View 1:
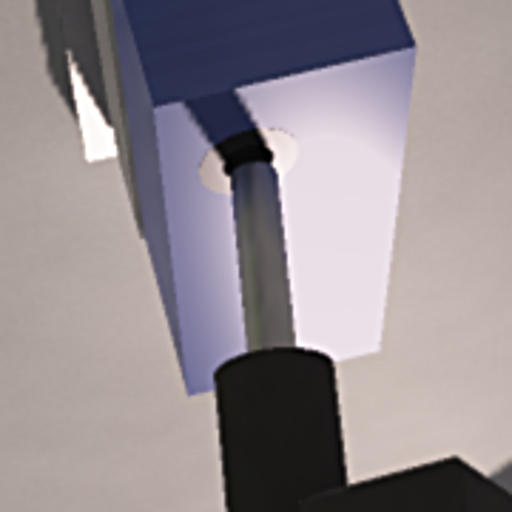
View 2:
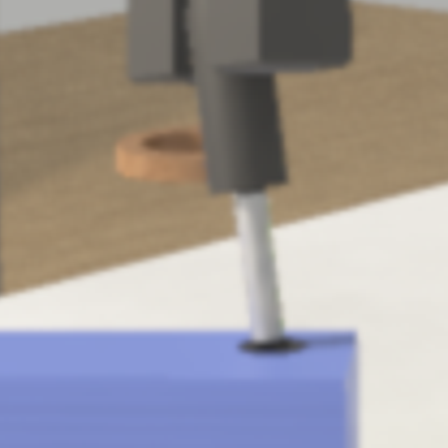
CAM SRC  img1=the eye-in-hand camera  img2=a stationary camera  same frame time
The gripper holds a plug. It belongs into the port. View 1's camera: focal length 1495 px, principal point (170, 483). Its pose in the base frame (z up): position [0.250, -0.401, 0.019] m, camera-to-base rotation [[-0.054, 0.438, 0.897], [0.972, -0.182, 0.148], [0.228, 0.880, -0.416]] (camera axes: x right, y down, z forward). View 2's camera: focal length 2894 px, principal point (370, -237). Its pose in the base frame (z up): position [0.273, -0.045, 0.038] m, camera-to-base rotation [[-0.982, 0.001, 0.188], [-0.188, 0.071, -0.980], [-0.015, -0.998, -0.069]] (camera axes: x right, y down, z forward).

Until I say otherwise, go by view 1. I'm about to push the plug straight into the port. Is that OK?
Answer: No. Swing the plug's tail end 10.4 degrees right and 5.8 degrees towards the camera, pivoting on its leading end. Then slide it straight in.
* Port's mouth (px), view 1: (248, 161)
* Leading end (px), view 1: (253, 168)
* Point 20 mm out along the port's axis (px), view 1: (313, 366)
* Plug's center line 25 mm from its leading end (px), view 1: (282, 454)
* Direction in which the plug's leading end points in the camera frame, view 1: [-0.08, -0.95, 0.30]
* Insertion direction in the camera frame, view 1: [-0.23, -0.88, 0.42]
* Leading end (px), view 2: (269, 342)
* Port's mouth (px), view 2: (273, 345)
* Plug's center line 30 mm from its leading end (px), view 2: (236, 88)
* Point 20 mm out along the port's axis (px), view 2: (270, 177)
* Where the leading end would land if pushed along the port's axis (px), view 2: (269, 346)
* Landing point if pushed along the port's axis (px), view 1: (251, 164)
